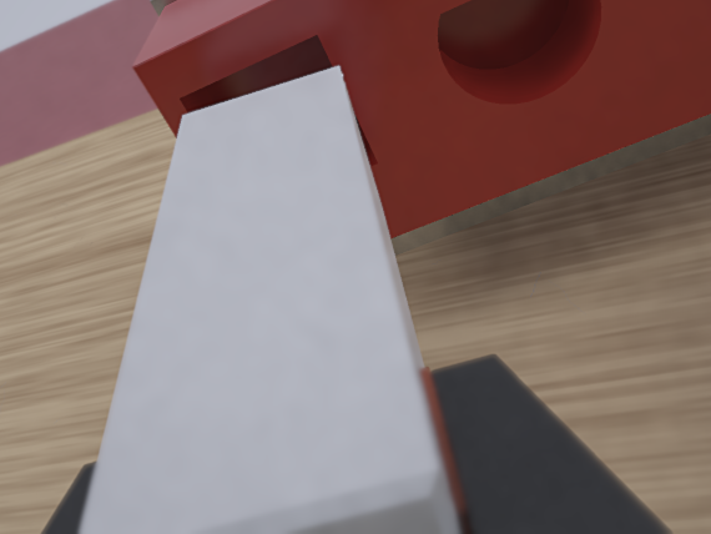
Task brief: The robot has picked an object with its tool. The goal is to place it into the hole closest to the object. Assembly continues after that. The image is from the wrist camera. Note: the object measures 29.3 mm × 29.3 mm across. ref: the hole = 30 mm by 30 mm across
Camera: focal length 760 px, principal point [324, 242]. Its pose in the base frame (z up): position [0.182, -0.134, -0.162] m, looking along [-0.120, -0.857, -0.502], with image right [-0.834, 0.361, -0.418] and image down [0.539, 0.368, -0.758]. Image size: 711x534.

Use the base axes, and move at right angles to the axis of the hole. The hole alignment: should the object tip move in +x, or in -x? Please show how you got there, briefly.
Move right ≈ -1.2 mm, along [-0.81, 0.33, -0.49]
Move away from the camera ≈ 0.4 mm, along [0.45, -0.18, -0.87]
x: -1.2 × -0.81 + 0.4 × 0.45 = 1.2 mm
Answer: +x
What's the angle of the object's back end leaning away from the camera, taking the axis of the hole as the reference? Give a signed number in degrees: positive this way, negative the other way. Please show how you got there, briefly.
If it were straight, the object would be seen about 27° from end-on
It's seen about 26° from end-on
Its back end leans 27 - 26 = 1° toward the camera, so its tip points away from the camera
Answer: -1
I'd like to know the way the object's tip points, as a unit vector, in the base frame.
[-0.33, -0.94, 0.00]
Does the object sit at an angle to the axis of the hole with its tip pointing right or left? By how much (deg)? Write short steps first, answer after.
Tip at [286, 159]
50 mm back along its center line: [294, 322]
If it were straight, that would be at [278, 328]
The difference has a component of 15.3 px right
At about 7.53 px/mm, that's 15.3 / 7.53 = 2.0 mm
Its back end leans asin(2.0 / 50) = 2° that way, so its tip points left
Answer: Left, 2°
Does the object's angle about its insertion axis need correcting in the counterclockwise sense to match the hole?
Yes.
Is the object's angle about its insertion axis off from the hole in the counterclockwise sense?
No.
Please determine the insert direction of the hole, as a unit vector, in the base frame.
[-0.38, -0.93, 0.00]
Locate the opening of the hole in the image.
[281, 131]
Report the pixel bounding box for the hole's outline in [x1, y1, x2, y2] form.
[179, 34, 378, 216]
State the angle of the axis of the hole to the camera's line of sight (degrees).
25°
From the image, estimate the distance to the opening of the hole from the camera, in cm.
15.6 cm
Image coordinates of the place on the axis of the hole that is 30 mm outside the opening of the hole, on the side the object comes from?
[277, 206]
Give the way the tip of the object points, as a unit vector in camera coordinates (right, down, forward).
[-0.06, -0.53, 0.85]
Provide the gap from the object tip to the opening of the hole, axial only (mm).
12.8 mm
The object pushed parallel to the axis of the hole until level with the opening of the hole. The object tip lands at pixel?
[287, 130]
